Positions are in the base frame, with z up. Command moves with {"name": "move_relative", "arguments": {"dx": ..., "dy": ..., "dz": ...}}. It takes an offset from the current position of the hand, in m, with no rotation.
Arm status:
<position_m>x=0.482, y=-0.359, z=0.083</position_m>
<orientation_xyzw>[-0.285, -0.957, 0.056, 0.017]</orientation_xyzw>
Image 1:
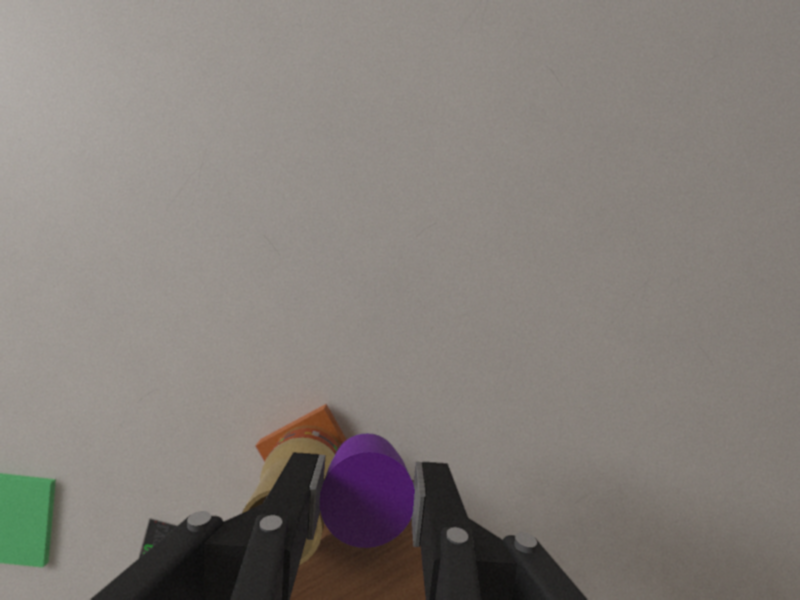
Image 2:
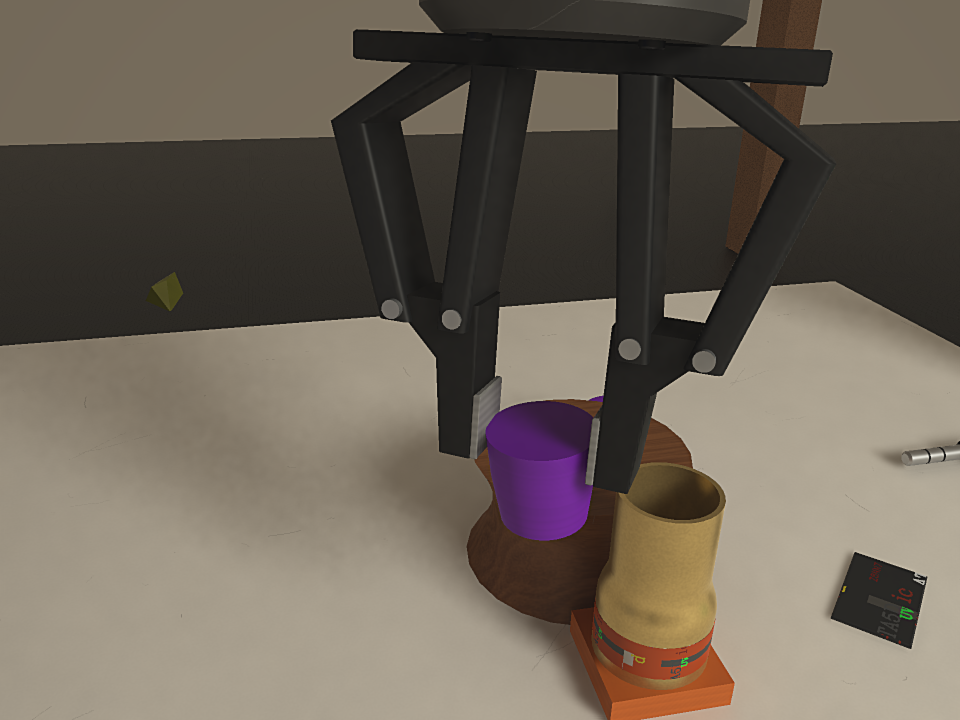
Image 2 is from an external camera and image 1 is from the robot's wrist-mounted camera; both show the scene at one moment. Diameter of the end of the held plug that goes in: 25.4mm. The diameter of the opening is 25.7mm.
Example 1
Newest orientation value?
[-0.285, -0.957, 0.056, 0.017]

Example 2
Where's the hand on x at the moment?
0.482

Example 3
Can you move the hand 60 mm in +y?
{"name": "move_relative", "arguments": {"dx": 0.000, "dy": 0.060, "dz": 0.000}}

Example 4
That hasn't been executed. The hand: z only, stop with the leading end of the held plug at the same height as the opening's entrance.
{"name": "move_relative", "arguments": {"dx": 0.000, "dy": 0.000, "dz": -0.003}}
